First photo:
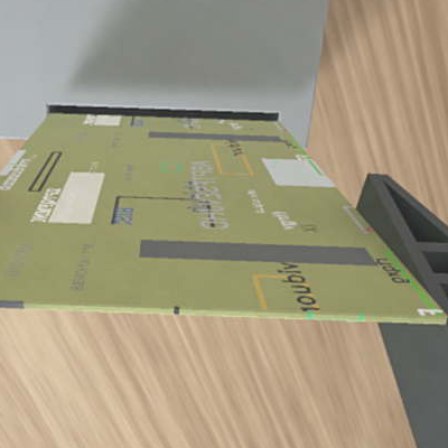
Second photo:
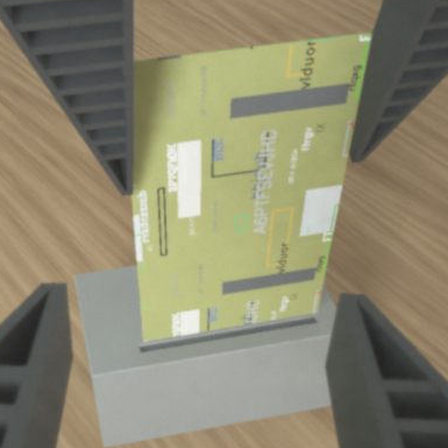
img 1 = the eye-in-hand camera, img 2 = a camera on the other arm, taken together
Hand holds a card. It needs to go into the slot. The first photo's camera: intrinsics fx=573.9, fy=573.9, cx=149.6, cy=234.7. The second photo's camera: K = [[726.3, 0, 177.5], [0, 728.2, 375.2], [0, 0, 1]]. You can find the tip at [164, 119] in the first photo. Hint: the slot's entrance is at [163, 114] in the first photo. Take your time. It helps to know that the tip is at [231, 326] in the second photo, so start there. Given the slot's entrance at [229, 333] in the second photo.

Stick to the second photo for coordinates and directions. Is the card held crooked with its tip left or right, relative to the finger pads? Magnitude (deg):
0°

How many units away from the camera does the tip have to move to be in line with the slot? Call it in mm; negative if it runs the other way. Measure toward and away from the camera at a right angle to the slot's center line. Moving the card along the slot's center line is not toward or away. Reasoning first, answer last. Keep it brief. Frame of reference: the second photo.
Tip at [231, 326], slot at [229, 333]
Gap along the axis ≈ 3.6 mm
Pushed straight in, it lands at [230, 334]
Its miss has a component of 0.9 px towards the camera
Scale that way ≈ 2.45 px/mm
Offset = 0.9 / 2.45 = 0.4 mm
Answer: 0.4

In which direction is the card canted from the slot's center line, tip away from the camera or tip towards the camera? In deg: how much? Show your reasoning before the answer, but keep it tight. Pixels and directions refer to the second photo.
Tip at [231, 326]
50 mm back along its center line: [240, 189]
If it were straight, that would be at [240, 189]
The difference has a component of 0.0 px away from the camera
At about 2.52 px/mm, that's 0.0 / 2.52 = 0.0 mm
Its tail end leans asin(0.0 / 50) = 0° that way
Answer: 0°
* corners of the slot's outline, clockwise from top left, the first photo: [48, 104], [279, 113], [278, 123], [48, 114]
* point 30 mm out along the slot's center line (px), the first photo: [164, 146]
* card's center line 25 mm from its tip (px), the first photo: [165, 147]
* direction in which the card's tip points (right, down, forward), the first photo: [0.02, -0.40, 0.92]
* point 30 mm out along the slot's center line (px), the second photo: [234, 259]
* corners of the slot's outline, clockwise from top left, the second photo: [139, 345], [315, 315], [317, 321], [141, 351]
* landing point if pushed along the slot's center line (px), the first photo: [164, 116]

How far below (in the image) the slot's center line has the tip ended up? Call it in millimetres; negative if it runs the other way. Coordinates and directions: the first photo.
0.5

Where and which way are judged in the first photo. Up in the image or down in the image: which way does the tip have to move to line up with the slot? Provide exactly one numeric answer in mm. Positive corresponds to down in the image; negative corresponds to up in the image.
-0.5
